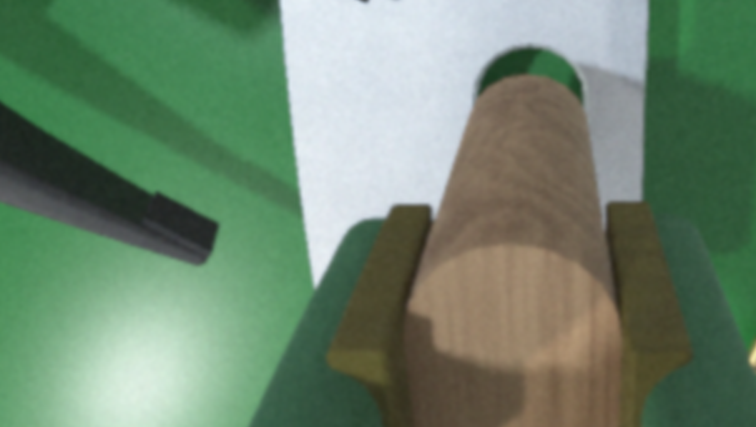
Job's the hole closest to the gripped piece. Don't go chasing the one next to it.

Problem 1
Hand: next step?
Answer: It's lined up and straight, so slide it straight in.
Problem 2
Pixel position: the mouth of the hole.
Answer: (530, 130)
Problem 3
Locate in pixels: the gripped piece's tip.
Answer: (528, 168)
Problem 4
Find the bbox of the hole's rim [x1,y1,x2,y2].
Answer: [476, 48, 584, 207]
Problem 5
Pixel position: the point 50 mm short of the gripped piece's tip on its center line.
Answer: (520, 288)
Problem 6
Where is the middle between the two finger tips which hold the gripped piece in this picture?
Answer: (521, 284)
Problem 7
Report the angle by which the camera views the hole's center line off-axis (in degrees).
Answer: 17°
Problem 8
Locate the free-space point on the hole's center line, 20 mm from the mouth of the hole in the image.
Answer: (528, 158)
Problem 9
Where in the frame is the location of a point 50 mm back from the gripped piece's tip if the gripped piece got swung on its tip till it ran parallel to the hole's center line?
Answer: (521, 288)
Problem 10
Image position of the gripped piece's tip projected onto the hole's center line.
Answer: (528, 168)
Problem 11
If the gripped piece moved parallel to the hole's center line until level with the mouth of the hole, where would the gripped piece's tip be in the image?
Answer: (530, 130)
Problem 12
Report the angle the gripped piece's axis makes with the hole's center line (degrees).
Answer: 0°
